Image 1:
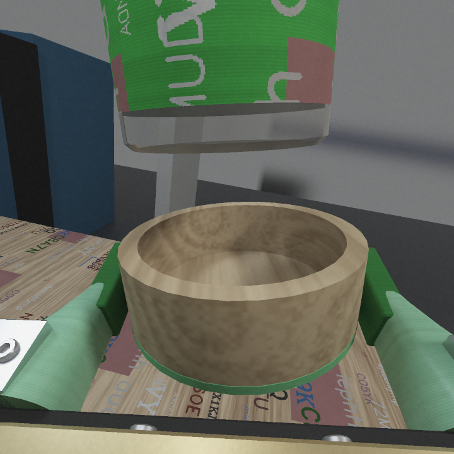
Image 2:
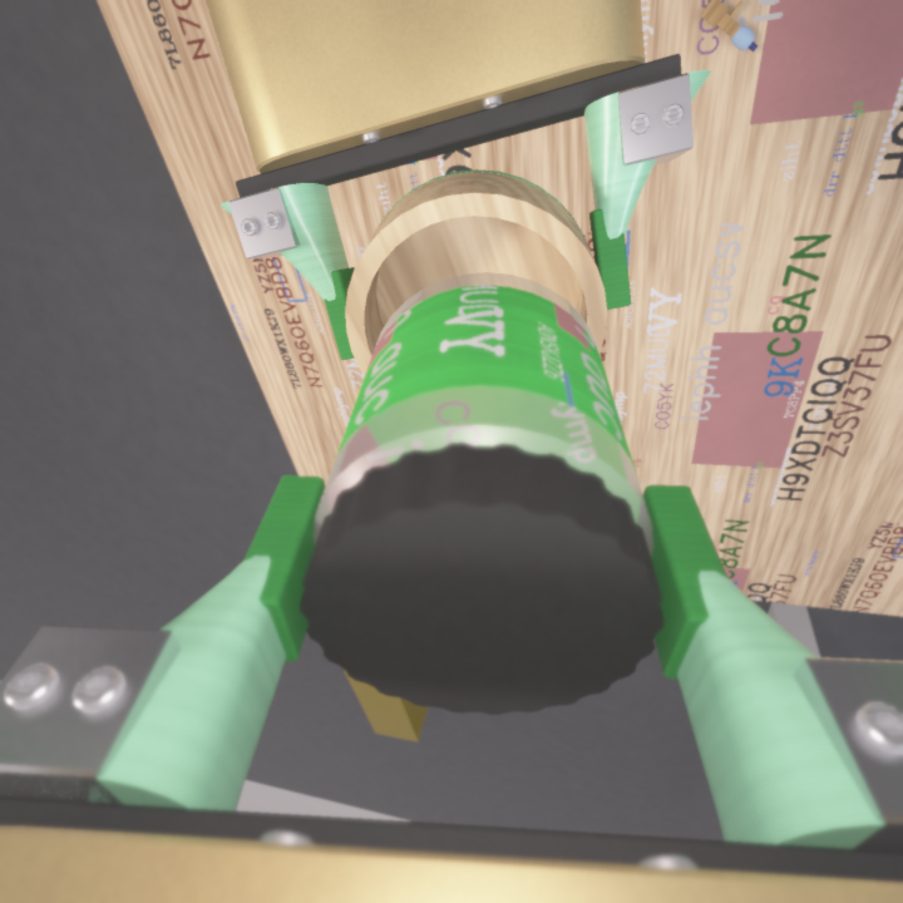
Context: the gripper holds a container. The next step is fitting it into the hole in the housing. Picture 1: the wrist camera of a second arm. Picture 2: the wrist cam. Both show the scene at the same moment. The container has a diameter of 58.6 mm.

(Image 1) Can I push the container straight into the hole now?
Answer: No. Shift the container 3.6 mm to the right. Then guide it straight in.
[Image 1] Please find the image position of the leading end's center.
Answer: (225, 144)
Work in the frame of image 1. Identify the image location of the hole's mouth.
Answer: (239, 231)
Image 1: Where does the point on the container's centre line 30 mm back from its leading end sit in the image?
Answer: (221, 28)
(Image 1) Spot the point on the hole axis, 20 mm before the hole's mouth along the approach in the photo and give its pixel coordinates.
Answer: (238, 172)
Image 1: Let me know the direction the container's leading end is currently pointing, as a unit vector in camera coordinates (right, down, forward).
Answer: [0.04, 0.94, 0.34]
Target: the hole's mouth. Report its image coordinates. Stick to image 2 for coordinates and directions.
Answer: (474, 332)
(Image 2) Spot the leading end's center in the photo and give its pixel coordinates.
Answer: (484, 379)
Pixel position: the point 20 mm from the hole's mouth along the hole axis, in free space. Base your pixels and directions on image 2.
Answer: (472, 365)
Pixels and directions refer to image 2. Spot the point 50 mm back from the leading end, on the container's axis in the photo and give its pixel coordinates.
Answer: (481, 519)
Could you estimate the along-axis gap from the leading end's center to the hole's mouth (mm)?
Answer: 28.5 mm
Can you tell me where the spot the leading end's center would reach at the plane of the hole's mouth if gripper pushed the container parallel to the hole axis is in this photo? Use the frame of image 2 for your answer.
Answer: (486, 330)
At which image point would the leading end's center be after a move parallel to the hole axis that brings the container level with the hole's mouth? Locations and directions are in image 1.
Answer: (229, 231)
